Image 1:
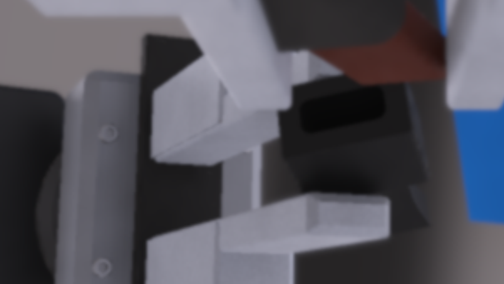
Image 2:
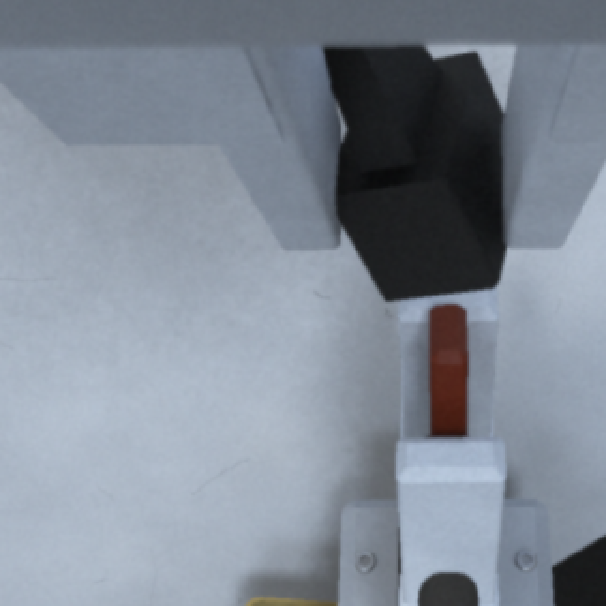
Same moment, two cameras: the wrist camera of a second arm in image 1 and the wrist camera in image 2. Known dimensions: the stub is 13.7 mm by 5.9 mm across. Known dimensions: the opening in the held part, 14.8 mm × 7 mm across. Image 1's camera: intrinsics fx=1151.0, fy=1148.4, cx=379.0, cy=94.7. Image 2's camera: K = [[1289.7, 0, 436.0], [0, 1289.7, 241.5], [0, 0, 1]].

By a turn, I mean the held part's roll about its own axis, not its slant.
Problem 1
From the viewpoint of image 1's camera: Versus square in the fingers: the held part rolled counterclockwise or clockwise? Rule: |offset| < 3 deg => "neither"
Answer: counterclockwise

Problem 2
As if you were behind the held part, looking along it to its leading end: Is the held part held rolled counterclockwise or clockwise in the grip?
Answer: clockwise

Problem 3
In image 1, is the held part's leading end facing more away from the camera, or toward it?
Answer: toward
